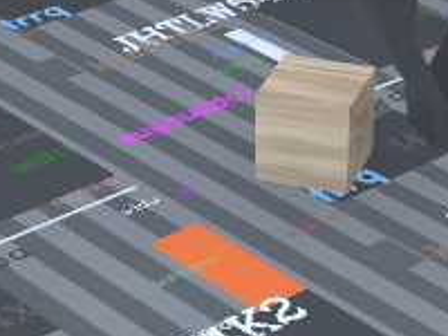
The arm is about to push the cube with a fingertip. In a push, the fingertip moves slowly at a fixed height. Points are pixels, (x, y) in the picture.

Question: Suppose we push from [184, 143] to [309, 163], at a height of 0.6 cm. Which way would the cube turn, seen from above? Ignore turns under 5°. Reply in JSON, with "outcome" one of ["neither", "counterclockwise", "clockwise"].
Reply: {"outcome": "counterclockwise"}
